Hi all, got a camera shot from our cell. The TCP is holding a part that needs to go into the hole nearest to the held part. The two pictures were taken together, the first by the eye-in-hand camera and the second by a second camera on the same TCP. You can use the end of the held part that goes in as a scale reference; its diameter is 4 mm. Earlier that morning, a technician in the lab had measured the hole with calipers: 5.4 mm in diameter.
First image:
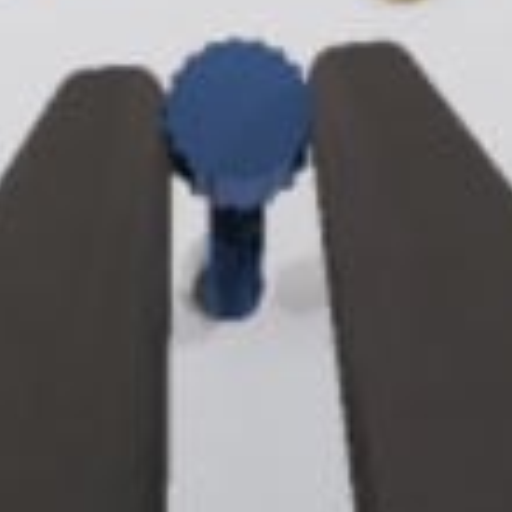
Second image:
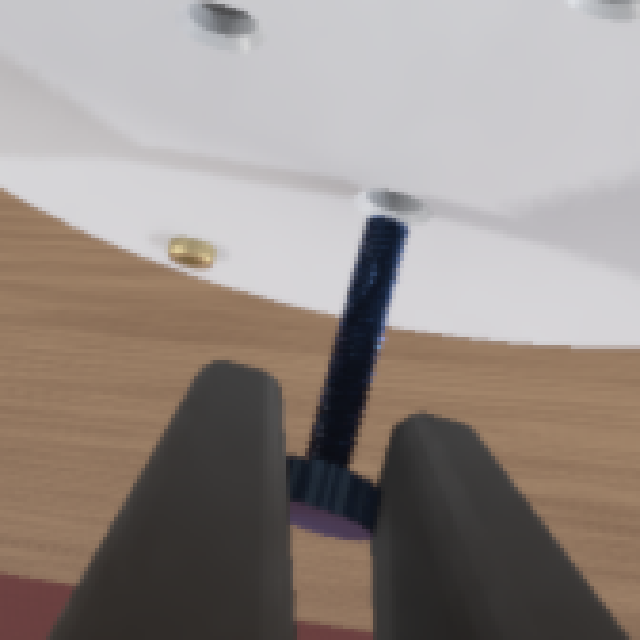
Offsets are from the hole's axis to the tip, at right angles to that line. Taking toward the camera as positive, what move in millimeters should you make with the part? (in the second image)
-2.3 mm
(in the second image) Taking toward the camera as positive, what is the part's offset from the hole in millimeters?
2.3 mm
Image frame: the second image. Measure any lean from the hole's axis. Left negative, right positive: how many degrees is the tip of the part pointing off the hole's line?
4°
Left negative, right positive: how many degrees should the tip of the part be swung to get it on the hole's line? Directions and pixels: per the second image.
-4°
